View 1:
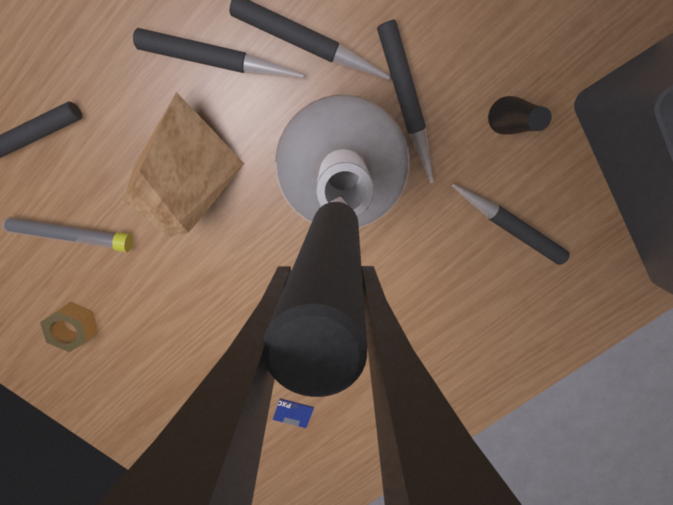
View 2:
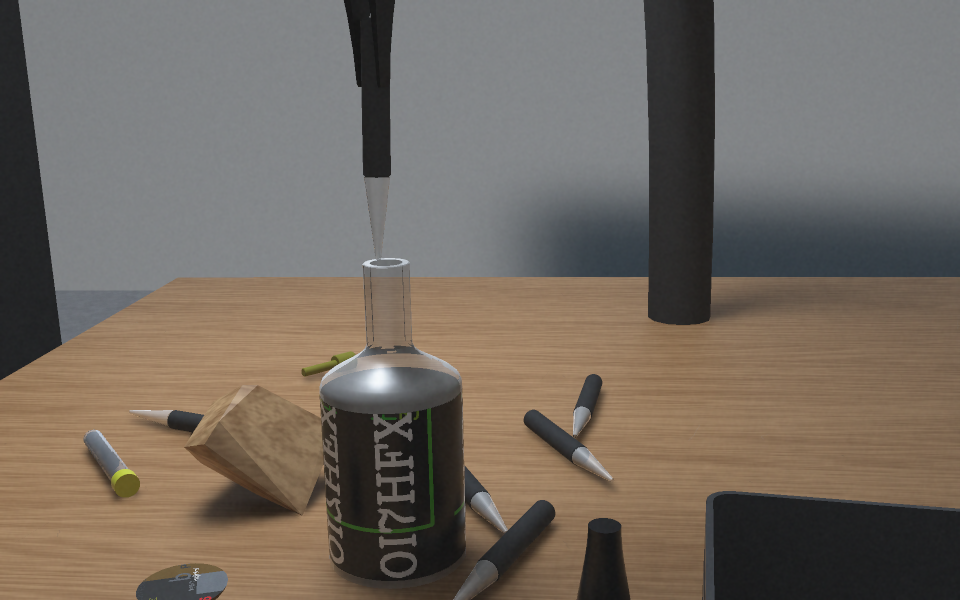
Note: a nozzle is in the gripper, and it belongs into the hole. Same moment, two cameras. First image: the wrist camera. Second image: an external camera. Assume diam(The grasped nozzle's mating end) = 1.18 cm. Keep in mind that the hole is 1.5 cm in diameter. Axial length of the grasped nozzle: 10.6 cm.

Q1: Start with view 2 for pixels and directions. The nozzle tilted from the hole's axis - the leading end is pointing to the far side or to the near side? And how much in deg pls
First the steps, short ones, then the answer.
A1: If it were straight, the nozzle would be seen about 79° from end-on
It's seen about 83° from end-on
Its tail end leans 83 - 79 = 4° to the far side, so its leading end points to the near side
So: Near side, 4°

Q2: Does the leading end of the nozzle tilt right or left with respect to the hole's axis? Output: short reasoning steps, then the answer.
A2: Leading end at [378, 259]
50 mm back along its center line: [376, 149]
If it were straight, that would be at [373, 149]
The difference has a component of 3.1 px right
At about 2.25 px/mm, that's 3.1 / 2.25 = 1.4 mm
Its tail end leans asin(1.4 / 50) = 2° that way, so its leading end points left
So: Left

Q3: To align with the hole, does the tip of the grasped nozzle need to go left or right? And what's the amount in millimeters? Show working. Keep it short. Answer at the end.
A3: Leading end at [378, 259], hole at [386, 262]
Gap along the axis ≈ 1.5 mm
Pushed straight in, it lands at [378, 262]
Its miss has a component of 7.6 px left
Scale that way ≈ 2.19 px/mm
Offset = 7.6 / 2.19 = 3.5 mm
So: Right, 3.5 mm

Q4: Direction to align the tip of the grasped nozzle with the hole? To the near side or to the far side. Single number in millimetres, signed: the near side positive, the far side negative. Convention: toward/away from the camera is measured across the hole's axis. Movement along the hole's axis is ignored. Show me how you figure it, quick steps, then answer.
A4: View 2: leading end at [378, 259], hole at [386, 262]
View 1: leading end at [339, 200], hole at [345, 191]
Let g be the gap along the axis, d the offset away from view 2's camera, and s the offset to the right in view 2
s ≈ -3.4 mm
In view 2 it looks 1.4 mm out along the axis: 0.98 g + 0.2 d = 1.4
In view 1 it looks -2.3 mm across the axis (right is positive): -0.73 d + 0.68 s = -2.3
Solving: g = 1.4 mm, d = 0.0 mm
So: 0.0
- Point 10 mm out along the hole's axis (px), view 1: [345, 197]
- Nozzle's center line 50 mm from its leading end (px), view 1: [333, 234]
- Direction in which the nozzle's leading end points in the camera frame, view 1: [0.04, -0.29, 0.96]
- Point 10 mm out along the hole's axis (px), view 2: [385, 241]
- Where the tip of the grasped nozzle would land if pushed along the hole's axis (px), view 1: [339, 199]

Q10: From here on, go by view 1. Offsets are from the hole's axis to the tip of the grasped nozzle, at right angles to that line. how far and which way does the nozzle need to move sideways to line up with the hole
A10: 2.0 mm right

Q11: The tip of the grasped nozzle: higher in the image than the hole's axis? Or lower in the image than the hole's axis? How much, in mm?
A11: Lower, 2.8 mm
